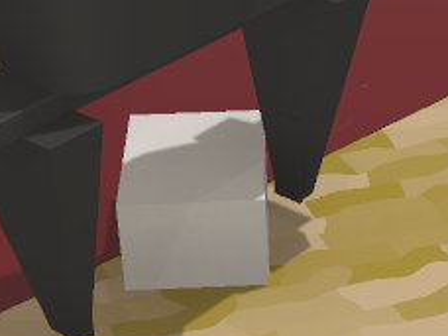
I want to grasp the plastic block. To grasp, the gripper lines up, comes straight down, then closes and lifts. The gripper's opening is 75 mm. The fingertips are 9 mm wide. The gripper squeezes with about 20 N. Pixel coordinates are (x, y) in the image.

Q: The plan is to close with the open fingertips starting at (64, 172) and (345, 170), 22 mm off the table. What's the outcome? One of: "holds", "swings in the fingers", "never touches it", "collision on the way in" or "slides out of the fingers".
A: holds
